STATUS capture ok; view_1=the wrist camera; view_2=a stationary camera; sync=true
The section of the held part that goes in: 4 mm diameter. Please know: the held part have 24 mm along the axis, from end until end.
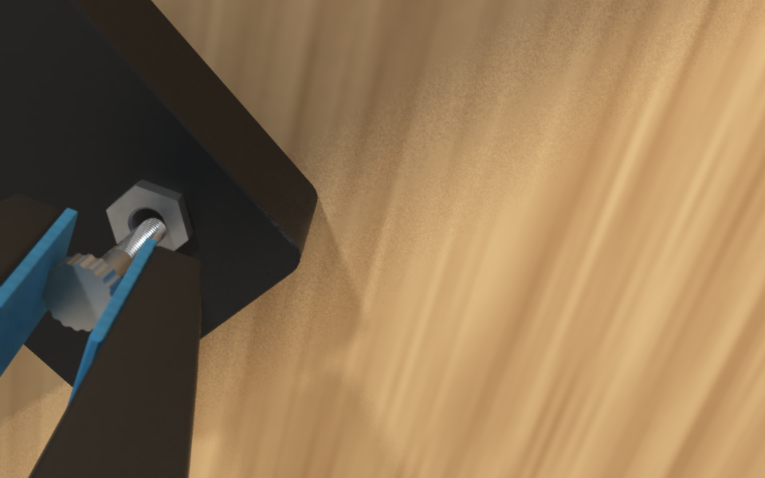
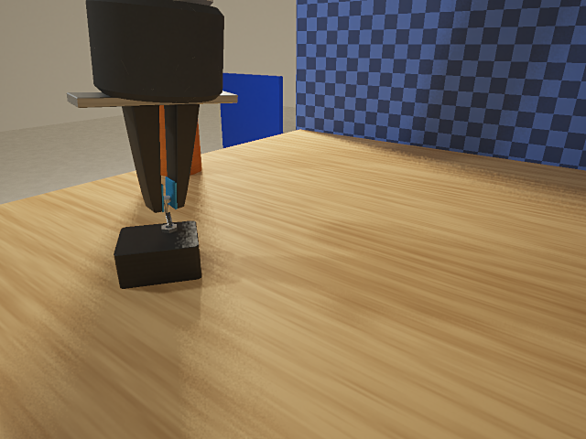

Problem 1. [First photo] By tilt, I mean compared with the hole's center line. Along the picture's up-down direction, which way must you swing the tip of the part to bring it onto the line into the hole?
Upward

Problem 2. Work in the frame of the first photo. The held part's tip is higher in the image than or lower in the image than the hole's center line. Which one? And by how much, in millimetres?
0.5 mm lower
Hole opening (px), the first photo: (147, 225)
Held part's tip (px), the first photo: (154, 229)
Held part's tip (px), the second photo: (170, 225)
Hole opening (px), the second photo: (169, 226)
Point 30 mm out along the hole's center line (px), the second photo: (164, 190)
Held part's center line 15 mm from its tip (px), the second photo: (166, 208)
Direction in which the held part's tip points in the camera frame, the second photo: [0.07, 0.89, 0.46]
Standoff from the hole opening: 0.3 mm
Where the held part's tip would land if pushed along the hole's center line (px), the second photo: (170, 226)
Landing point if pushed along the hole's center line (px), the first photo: (155, 228)

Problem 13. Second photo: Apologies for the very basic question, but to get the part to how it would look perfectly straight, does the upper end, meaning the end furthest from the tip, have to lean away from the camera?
Yes

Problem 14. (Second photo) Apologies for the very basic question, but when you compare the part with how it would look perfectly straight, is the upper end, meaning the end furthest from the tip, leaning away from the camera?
No
